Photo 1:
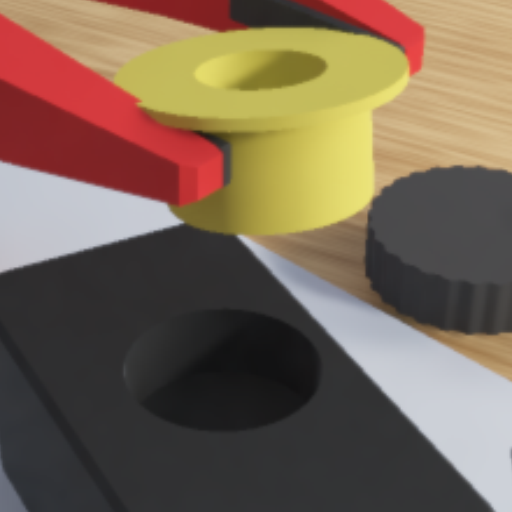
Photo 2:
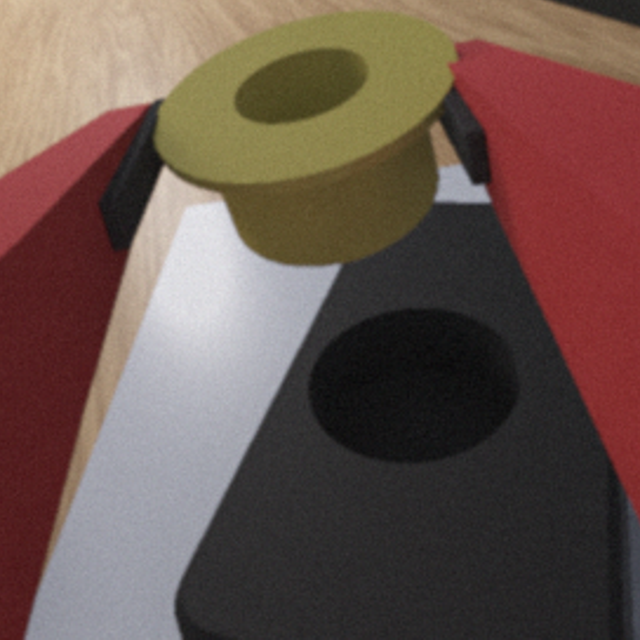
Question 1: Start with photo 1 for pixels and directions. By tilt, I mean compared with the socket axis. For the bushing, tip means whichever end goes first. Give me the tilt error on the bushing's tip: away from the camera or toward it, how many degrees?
Toward the camera, 10°
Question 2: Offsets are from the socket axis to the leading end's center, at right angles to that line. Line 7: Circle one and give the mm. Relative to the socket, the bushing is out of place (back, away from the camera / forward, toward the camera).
Back, away from the camera, 2 mm
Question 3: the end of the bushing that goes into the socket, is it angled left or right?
right
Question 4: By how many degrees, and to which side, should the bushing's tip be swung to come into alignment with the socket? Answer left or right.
5 degrees, left
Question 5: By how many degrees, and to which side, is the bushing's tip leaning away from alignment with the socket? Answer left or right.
5 degrees, right
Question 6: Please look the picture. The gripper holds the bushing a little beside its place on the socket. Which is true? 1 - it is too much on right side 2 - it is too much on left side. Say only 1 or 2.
1
